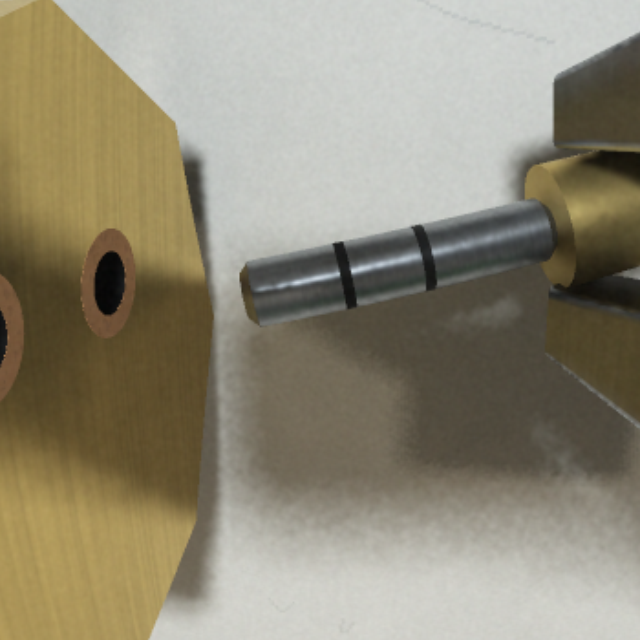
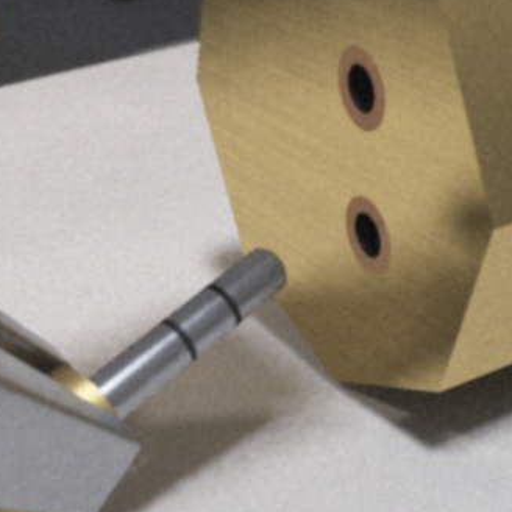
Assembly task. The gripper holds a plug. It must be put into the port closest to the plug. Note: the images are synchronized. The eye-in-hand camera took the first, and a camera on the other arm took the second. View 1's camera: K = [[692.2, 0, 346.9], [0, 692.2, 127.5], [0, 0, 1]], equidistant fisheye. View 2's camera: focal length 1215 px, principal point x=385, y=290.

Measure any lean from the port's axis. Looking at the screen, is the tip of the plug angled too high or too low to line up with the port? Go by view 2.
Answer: Too high
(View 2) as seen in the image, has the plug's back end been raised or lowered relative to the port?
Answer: it's been lowered.
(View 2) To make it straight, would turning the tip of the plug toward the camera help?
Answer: Yes
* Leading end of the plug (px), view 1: x=244, y=295
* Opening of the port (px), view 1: x=109, y=283
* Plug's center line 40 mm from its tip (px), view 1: x=635, y=203
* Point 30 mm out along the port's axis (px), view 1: x=412, y=304
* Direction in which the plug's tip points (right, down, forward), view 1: [-0.98, 0.20, -0.10]
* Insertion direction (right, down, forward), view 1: [-0.98, 0.00, 0.18]
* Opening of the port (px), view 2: x=367, y=235
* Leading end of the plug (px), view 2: x=274, y=263
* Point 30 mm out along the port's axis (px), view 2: x=164, y=297
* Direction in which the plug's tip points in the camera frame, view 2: [0.66, -0.57, 0.48]
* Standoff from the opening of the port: 14.4 mm
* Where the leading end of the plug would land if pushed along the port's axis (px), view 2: x=367, y=235
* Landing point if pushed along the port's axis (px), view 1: x=110, y=283
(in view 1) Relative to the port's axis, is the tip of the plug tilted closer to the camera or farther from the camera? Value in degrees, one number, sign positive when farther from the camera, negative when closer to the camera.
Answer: -12.4
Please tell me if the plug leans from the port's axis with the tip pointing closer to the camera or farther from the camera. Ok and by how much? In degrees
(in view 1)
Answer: Closer, 12.4°
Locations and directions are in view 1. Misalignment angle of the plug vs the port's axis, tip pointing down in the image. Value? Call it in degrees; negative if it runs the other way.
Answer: 15.1
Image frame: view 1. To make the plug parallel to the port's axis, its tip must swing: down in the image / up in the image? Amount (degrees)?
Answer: Up, 15.1°
